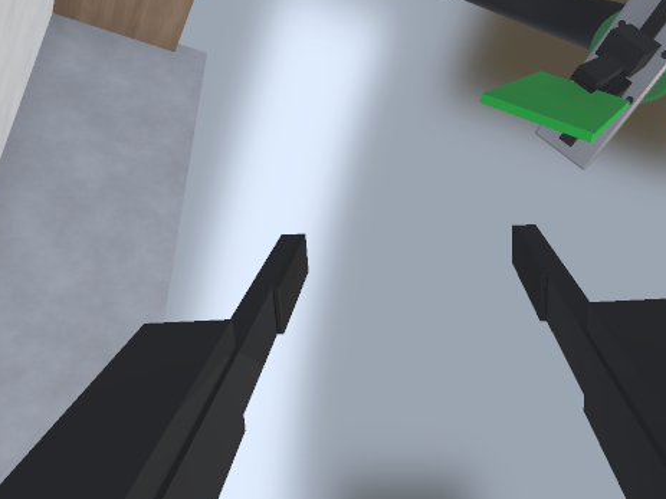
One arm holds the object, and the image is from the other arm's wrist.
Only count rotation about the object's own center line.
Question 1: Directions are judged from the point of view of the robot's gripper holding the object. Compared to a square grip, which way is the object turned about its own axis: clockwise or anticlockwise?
Clockwise

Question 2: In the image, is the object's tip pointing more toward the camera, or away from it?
Toward

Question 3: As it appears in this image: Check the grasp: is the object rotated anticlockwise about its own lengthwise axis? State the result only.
Yes

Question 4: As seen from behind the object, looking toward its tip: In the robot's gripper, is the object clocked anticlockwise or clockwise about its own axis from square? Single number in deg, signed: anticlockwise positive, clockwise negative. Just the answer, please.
-18
